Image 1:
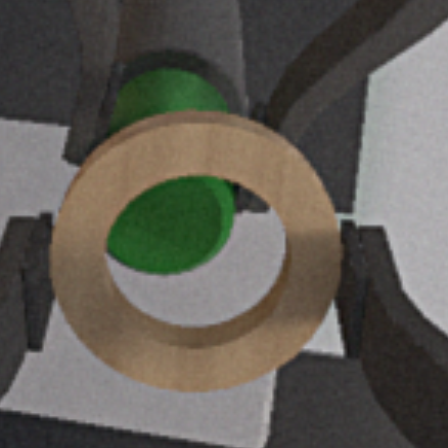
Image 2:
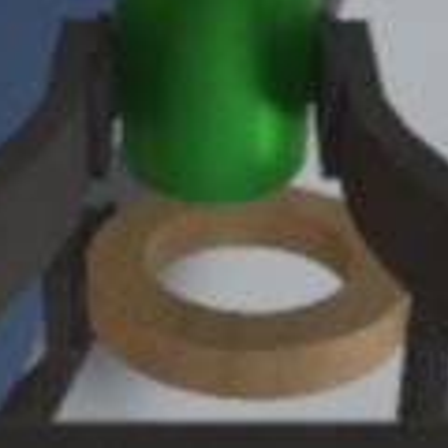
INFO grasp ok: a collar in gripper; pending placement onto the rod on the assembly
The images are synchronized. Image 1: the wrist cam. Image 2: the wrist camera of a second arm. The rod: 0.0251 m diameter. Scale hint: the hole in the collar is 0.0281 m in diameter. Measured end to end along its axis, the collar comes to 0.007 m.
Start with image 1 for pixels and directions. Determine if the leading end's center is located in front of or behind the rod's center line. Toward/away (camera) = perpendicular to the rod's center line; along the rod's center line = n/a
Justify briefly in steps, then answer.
Image 1: leading end at (195, 245), rod at (160, 221)
Image 2: leading end at (249, 252), rod at (213, 158)
Let g be the gap along the axis, d the offset away from image 1's camera, and s the offset to the right in image 1
s ≈ 5.9 mm
In image 1 it looks 3.2 mm out along the axis: 0.52 g + 0.85 d - 0.03 s = 3.2
In image 2 it looks 12.5 mm out along the axis: 0.82 g - 0.56 d + 0.13 s = 12.5
Solving: g = 12.0 mm, d = -3.4 mm
Final answer: in front
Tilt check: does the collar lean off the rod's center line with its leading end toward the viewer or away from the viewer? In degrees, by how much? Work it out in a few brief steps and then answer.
If it were straight, the collar would be seen about 33° from end-on
It's seen about 23° from end-on
Its tail end leans 33 - 23 = 10° toward the viewer, so its leading end points away from the viewer
Final answer: away, 10 degrees
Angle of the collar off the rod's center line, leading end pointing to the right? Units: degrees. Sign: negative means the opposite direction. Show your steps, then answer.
Leading end at (195, 245)
10 mm back along its center line: (197, 272)
If it were straight, that would be at (194, 282)
The difference has a component of 2.5 px to the right
At about 6.85 px/mm, that's 2.5 / 6.85 = 0.4 mm
Its tail end leans asin(0.4 / 10) = 2° that way, so its leading end points to the left
Final answer: -2
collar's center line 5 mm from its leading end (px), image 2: (248, 285)
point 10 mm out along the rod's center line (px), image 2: (212, 218)
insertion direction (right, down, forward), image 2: [0.01, -0.90, -0.44]
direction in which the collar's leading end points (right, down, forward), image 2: [0.01, -0.96, -0.28]
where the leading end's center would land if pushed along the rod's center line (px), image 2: (251, 179)
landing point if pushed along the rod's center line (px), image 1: (196, 205)
